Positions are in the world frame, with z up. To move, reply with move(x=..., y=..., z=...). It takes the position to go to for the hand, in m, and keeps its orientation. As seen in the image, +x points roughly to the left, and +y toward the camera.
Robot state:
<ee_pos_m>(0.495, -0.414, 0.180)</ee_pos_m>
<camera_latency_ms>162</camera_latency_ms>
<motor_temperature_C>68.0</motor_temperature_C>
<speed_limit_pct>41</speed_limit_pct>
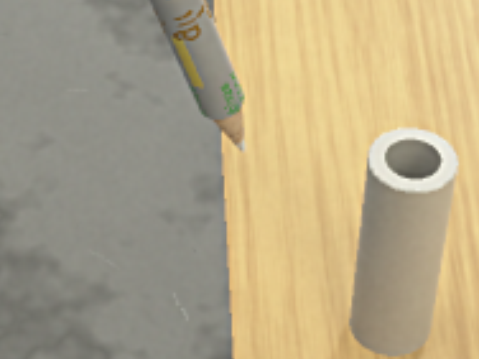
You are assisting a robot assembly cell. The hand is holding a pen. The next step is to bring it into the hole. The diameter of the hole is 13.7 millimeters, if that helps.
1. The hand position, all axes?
(0.495, -0.414, 0.180)
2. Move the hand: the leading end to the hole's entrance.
move(x=0.454, y=-0.417, z=0.175)
